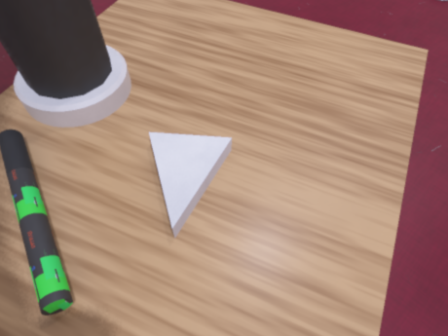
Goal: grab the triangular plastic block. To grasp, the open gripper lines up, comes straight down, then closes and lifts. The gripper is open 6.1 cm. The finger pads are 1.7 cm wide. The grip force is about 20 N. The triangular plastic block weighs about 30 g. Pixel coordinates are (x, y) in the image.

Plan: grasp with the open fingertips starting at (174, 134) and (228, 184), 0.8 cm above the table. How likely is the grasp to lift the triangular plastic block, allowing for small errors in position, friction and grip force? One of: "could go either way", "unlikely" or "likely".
unlikely
